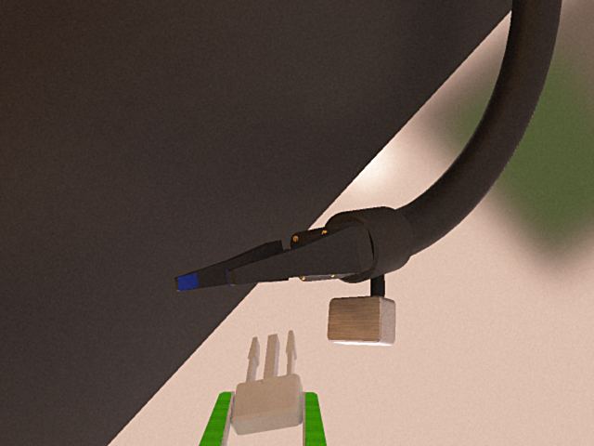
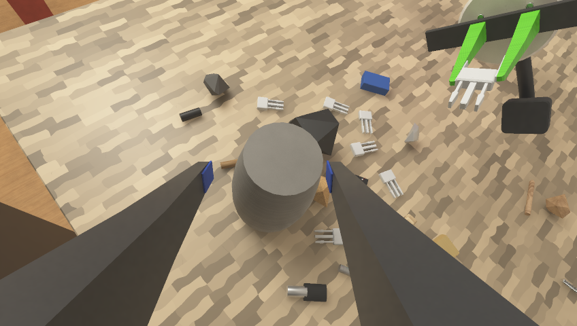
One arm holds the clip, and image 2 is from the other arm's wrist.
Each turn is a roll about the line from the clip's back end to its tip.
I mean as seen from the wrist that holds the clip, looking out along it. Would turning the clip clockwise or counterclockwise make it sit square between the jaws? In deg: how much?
13° clockwise
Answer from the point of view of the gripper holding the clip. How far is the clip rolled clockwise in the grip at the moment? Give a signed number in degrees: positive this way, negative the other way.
-13
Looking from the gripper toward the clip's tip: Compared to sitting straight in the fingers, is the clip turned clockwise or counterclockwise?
Counterclockwise
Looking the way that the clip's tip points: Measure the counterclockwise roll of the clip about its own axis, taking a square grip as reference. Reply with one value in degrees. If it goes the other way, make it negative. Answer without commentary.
13
